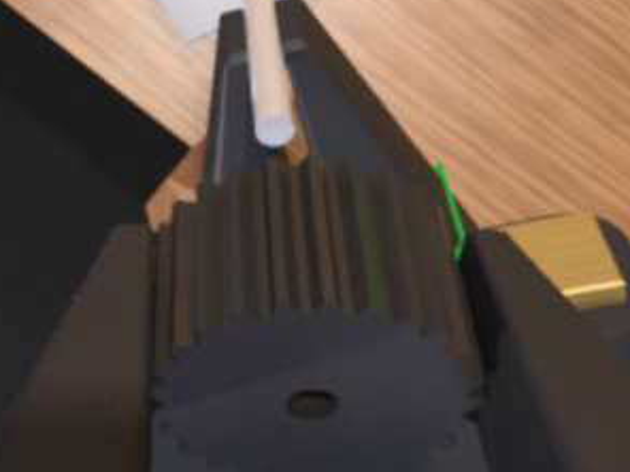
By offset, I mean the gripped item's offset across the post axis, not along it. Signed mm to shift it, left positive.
1 mm
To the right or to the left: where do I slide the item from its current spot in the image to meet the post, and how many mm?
To the left, 1 mm
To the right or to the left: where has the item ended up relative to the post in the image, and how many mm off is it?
To the right, 1 mm
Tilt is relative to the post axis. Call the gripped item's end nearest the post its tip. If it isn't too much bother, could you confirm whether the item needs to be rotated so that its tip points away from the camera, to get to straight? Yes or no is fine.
Yes
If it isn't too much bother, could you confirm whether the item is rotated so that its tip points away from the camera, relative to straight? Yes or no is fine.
No
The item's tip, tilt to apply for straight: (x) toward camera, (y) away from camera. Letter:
y
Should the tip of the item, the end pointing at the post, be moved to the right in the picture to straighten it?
No
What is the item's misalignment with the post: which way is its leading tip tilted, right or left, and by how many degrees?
Right, 2 degrees
